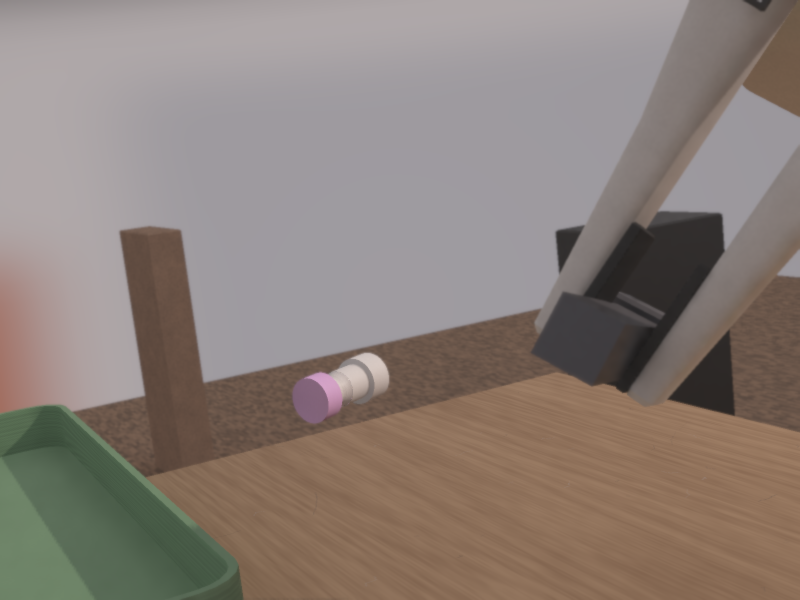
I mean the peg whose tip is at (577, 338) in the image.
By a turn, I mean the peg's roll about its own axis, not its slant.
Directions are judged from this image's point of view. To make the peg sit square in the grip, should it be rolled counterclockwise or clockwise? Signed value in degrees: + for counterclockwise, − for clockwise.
-5.8
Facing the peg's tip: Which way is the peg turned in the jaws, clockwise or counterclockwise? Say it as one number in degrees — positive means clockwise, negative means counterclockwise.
-5.8
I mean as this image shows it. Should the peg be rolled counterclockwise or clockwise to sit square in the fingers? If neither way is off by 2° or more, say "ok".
Clockwise
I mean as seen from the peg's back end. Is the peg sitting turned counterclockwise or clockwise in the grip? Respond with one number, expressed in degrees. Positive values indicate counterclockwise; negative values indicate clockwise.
-5.8
